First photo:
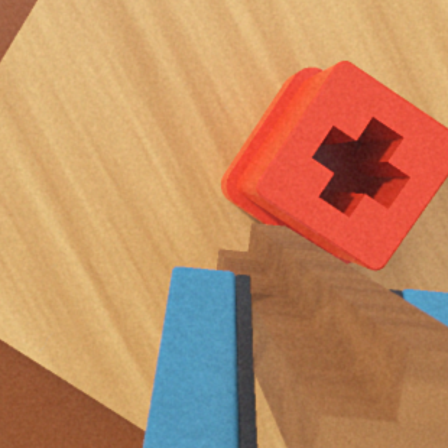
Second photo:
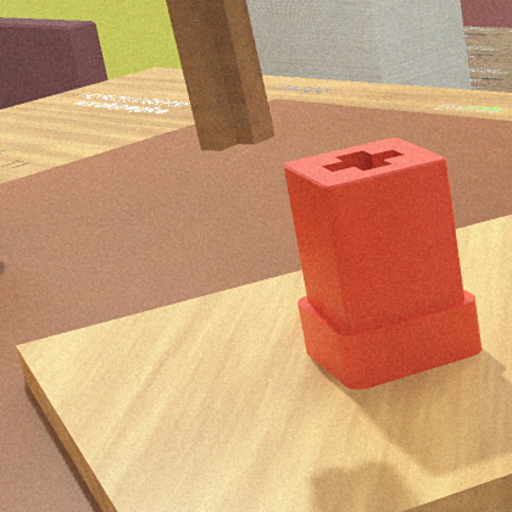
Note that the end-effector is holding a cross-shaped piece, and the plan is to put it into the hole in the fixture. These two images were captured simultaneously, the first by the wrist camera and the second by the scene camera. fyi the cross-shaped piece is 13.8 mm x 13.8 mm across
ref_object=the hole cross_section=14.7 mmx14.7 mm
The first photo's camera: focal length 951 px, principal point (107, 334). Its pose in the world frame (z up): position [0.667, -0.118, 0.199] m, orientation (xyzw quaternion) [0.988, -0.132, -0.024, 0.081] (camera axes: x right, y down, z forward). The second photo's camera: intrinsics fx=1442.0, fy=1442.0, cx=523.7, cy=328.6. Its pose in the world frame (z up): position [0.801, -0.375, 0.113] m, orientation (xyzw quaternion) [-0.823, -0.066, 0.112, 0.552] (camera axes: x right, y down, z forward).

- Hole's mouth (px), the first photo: (360, 167)
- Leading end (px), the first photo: (262, 270)
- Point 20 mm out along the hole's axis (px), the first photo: (395, 166)
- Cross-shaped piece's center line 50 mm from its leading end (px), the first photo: (317, 334)
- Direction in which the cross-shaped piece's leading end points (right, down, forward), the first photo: [0.05, -0.19, 0.98]
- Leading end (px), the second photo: (238, 139)
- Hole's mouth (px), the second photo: (363, 160)
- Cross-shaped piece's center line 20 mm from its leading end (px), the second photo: (213, 31)
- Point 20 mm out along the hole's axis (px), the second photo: (346, 55)
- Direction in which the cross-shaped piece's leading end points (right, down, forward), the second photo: [0.14, 0.92, 0.37]
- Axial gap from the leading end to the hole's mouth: 7.9 mm
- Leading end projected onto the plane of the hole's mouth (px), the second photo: (245, 180)
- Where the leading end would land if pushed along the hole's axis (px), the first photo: (255, 265)

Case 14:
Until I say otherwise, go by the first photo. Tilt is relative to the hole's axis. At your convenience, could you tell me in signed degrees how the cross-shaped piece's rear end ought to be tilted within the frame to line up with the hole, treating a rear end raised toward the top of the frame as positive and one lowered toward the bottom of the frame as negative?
+2°

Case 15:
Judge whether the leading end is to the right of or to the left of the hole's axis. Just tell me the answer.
Left

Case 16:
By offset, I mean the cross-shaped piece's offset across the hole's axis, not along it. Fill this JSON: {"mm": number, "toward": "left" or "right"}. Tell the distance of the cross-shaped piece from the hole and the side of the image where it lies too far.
{"mm": 16.0, "toward": "left"}

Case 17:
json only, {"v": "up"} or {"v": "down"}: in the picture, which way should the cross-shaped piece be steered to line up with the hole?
{"v": "up"}

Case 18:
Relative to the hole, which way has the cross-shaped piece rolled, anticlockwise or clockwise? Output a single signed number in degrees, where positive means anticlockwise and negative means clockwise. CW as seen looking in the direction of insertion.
27

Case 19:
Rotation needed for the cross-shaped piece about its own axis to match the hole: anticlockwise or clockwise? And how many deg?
Clockwise, 27°

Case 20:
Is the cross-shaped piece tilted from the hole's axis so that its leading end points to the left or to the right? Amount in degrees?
Right, 1°
